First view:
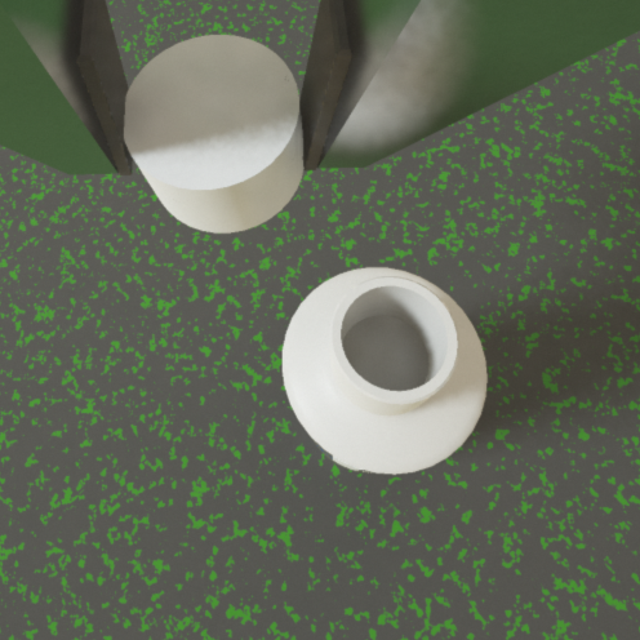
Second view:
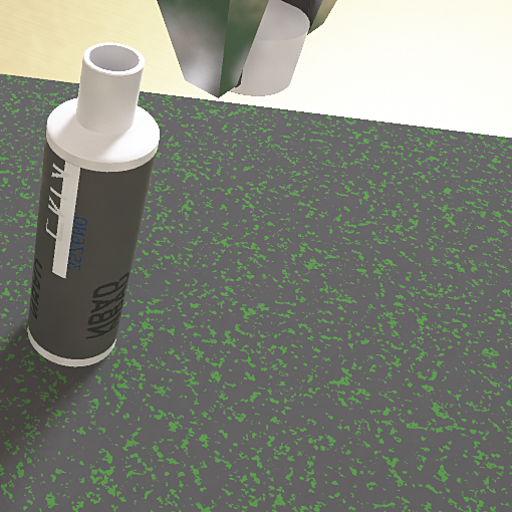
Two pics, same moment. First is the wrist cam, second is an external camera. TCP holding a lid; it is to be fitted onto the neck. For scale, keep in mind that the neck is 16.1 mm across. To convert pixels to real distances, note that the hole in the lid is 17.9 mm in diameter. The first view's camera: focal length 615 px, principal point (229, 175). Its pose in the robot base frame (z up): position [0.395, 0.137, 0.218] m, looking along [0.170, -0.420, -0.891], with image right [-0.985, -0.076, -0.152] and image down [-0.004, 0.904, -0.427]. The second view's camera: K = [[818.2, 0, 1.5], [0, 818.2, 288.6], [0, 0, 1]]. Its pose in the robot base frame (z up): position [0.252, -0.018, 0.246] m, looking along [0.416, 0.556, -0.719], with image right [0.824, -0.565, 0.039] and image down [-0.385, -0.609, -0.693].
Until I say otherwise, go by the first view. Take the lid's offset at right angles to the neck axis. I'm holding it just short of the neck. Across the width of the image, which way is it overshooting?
To the left.
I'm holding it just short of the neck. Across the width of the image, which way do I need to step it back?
To the right.
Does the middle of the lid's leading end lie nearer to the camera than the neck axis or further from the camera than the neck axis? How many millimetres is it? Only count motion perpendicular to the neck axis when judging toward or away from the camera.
Further, 27.5 mm
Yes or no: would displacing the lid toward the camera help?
Yes
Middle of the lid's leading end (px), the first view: (227, 161)
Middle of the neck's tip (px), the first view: (393, 336)
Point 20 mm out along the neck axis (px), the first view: (410, 297)
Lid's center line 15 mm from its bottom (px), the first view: (208, 108)
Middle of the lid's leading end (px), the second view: (245, 72)
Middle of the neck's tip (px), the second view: (114, 57)
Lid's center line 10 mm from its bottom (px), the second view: (256, 36)
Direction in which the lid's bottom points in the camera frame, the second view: [-0.04, 0.69, 0.72]
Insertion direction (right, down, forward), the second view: [-0.04, 0.69, 0.72]
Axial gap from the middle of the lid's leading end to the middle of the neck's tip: 1.3 mm
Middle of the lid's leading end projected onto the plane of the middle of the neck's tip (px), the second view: (244, 76)
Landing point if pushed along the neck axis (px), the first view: (228, 165)
